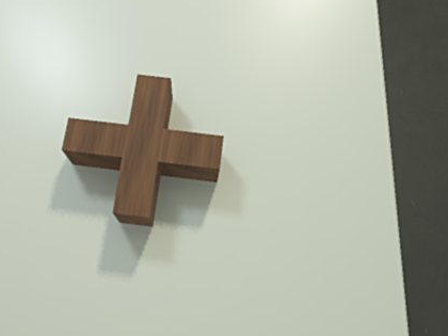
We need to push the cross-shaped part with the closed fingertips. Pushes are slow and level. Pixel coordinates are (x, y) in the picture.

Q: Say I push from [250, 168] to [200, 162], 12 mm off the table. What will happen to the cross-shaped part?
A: It slides along with almost no turn.
